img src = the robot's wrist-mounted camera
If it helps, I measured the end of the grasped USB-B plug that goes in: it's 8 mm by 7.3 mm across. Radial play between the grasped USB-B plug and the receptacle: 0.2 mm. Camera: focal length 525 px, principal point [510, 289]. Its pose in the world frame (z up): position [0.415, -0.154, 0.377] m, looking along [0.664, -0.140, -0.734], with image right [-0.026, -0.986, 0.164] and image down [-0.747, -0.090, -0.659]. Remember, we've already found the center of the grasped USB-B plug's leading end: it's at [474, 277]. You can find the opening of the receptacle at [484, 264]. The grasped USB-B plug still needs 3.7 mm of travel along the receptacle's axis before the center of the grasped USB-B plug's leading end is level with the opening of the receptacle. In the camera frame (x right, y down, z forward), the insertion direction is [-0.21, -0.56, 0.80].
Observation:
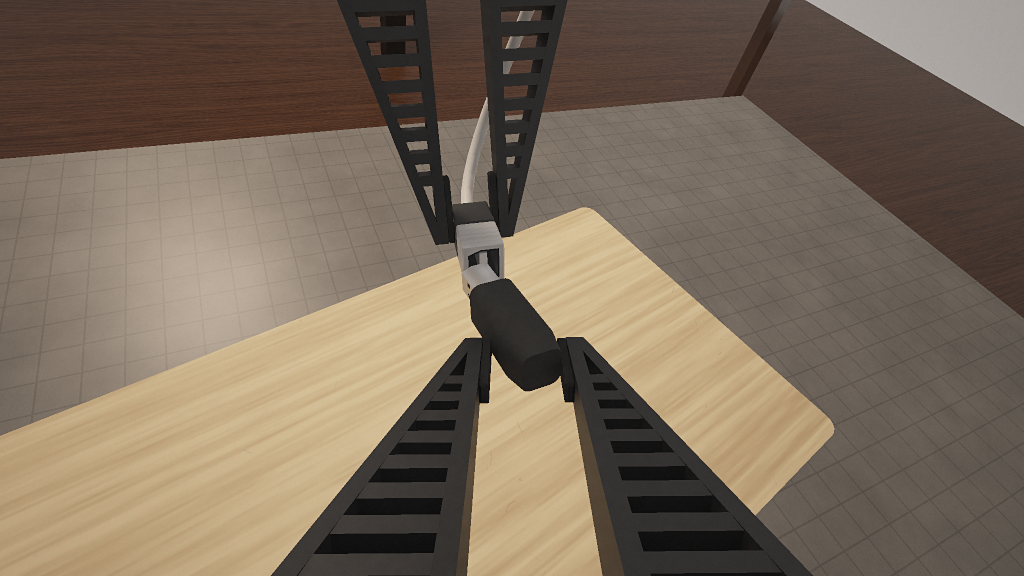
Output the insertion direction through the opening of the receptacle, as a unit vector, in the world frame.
[0.96, 0.15, -0.25]
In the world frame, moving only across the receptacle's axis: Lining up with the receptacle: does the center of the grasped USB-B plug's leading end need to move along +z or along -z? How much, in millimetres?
1.8 mm +z
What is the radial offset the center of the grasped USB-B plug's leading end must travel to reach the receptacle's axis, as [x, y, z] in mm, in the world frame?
[0.9, -3.1, 1.8]
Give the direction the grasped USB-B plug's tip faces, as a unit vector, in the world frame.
[0.90, 0.35, -0.28]
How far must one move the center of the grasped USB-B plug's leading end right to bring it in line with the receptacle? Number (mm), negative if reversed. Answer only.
3.6
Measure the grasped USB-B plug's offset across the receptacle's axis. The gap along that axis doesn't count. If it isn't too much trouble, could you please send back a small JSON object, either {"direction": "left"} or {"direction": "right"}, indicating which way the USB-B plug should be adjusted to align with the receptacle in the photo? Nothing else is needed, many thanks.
{"direction": "right"}
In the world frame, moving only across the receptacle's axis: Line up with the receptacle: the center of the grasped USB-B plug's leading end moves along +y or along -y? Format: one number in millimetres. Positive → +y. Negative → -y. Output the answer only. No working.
-3.1
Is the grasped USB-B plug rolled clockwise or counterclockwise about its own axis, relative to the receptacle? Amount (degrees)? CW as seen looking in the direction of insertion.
0 degrees
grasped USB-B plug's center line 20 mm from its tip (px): [503, 318]
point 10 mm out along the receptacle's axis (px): [490, 284]
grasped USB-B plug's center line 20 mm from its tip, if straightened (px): [487, 321]
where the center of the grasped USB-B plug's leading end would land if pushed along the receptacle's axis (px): [472, 270]
